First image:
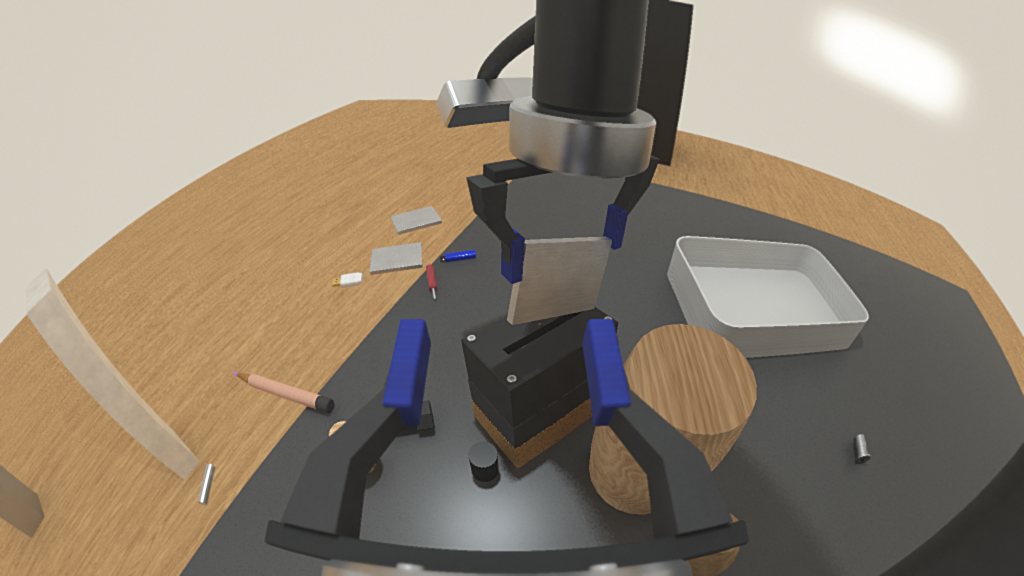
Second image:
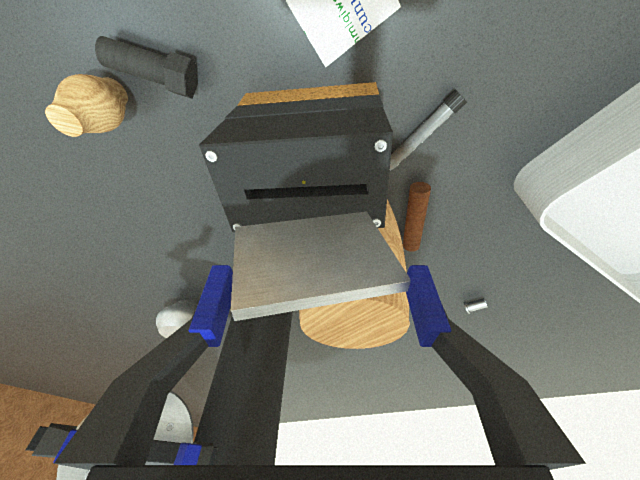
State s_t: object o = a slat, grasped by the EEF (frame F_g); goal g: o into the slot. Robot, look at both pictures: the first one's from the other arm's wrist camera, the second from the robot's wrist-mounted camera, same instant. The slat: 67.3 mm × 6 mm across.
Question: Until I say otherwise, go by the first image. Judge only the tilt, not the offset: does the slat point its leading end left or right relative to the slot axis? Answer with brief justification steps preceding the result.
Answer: Leading end at (553, 314)
50 mm back along its center line: (570, 241)
If it were straight, that would be at (554, 246)
The difference has a component of 16.3 px right
At about 1.72 px/mm, that's 16.3 / 1.72 = 9.5 mm
Its tail end leans asin(9.5 / 50) = 11° that way, so its leading end points left
So: Left

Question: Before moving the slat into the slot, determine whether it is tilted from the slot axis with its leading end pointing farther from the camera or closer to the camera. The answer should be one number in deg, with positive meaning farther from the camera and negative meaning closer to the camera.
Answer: -11

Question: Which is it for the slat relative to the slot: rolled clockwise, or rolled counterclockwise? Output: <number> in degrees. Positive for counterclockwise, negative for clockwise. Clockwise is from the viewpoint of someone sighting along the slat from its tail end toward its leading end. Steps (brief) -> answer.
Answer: Across its leading end, its midline runs from (509, 322) to (591, 307)
Matched to the slot, that would run from (512, 325) to (588, 305)
So it's rolled about 5° clockwise
So: -5

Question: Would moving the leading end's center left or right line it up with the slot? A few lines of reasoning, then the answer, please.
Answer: Leading end at (553, 314), slot at (545, 329)
Gap along the axis ≈ 18.0 mm
Pushed straight in, it lands at (553, 334)
Its miss has a component of 7.8 px right
Scale that way ≈ 1.48 px/mm
Offset = 7.8 / 1.48 = 5.3 mm
So: Left

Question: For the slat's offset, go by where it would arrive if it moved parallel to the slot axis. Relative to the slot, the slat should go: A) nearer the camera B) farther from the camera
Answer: B

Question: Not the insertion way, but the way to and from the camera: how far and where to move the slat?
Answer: 5.7 mm farther from the camera

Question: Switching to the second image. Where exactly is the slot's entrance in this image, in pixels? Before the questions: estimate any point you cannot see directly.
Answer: (305, 192)

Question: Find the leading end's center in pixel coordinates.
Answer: (303, 223)

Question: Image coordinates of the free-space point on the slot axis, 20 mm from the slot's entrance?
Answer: (301, 213)

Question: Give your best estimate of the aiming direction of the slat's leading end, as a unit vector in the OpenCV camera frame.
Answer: [-0.21, -0.61, 0.77]

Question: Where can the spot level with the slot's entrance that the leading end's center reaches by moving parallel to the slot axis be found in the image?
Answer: (307, 204)
